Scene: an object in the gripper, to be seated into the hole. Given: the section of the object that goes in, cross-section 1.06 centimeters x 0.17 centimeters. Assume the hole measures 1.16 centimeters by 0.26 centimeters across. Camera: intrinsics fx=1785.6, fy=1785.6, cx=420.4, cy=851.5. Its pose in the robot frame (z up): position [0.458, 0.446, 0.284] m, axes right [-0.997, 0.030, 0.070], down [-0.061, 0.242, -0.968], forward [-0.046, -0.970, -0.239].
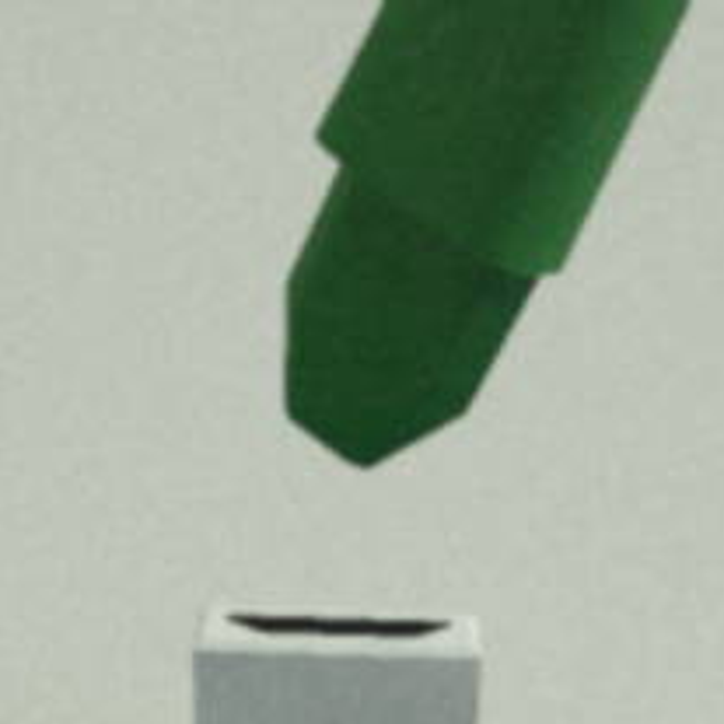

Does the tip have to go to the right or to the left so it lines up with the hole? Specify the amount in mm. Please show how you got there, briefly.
Tip at (321, 440), hole at (338, 626)
Gap along the axis ≈ 10.2 mm
Pushed straight in, it lands at (317, 645)
Its miss has a component of 20.3 px to the left
Scale that way ≈ 20.14 px/mm
Offset = 20.3 / 20.14 = 1.0 mm
So: Right, 1.0 mm
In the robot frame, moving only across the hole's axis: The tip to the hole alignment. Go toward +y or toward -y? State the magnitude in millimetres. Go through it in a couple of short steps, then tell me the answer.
Move to the right ≈ 1.0 mm, along [-1.00, -0.02, 0.04]
Move away from the viewer ≈ 2.6 mm, along [0.03, -0.97, 0.25]
y: 1.0 × -0.02 + 2.6 × -0.97 = -2.5 mm
So: -y, 2.5 mm
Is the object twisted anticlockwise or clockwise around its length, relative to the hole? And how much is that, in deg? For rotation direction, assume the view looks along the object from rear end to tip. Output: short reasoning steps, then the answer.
Across its tip, its midline runs from (281, 410) to (362, 470)
Matched to the hole, that would run from (273, 417) to (369, 462)
So it's rolled about 30° clockwise
So: Clockwise, 30 degrees
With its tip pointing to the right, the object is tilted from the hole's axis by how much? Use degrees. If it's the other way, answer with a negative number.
-24
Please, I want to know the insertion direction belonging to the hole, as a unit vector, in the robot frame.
[-0.03, -0.25, -0.97]
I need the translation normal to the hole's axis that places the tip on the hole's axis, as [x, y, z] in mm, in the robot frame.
[-0.9, -2.5, 0.7]
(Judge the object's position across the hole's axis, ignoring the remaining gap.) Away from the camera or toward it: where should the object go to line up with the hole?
Away from it
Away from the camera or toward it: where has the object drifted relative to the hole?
Toward it
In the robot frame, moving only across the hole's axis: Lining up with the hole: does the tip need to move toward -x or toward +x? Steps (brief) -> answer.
Move to the right ≈ 1.0 mm, along [-1.00, -0.02, 0.04]
Move away from the viewer ≈ 2.6 mm, along [0.03, -0.97, 0.25]
x: 1.0 × -1.0 + 2.6 × 0.03 = -0.9 mm
So: -x
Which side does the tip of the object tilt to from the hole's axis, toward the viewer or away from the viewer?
Away
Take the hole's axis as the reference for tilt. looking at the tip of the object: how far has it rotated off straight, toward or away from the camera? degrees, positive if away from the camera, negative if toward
+8°
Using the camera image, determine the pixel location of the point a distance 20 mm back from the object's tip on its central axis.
(529, 23)
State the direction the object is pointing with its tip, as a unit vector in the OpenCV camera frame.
[-0.45, 0.72, 0.52]
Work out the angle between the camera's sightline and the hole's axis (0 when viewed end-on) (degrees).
68 degrees
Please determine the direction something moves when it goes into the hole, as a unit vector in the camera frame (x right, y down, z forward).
[-0.05, 0.88, 0.48]
